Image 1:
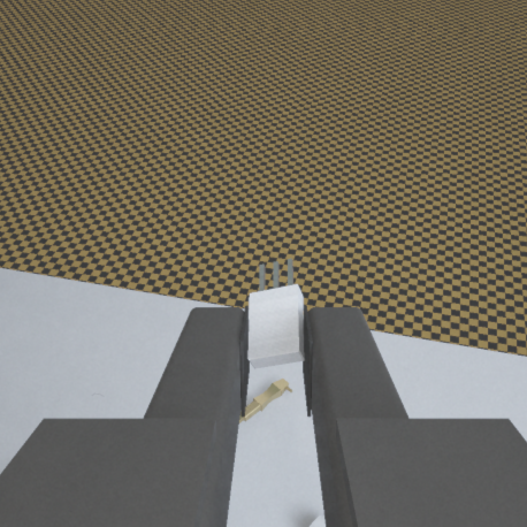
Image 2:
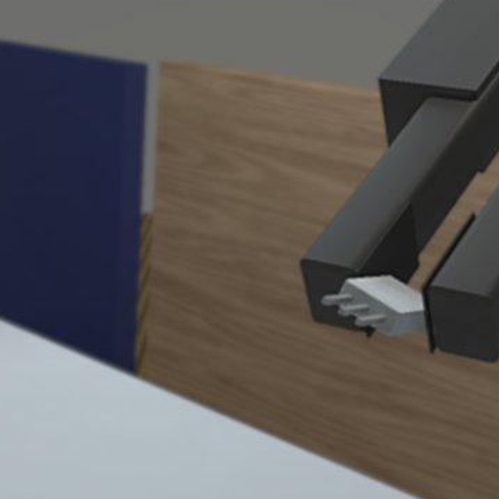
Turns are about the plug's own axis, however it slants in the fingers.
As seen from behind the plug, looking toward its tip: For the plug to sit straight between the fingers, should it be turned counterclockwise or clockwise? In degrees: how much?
clockwise, 18 deg
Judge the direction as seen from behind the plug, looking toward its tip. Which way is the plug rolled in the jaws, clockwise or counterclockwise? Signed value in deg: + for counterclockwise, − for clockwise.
+18
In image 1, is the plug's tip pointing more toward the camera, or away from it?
away
